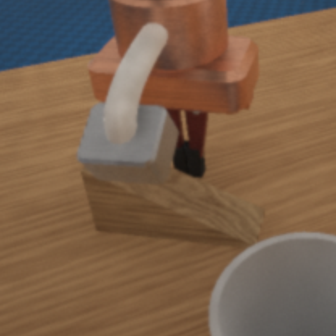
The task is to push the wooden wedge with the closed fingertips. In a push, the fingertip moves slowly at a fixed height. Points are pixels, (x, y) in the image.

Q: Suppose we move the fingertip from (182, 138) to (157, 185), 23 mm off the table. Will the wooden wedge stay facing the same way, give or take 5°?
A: Yes.
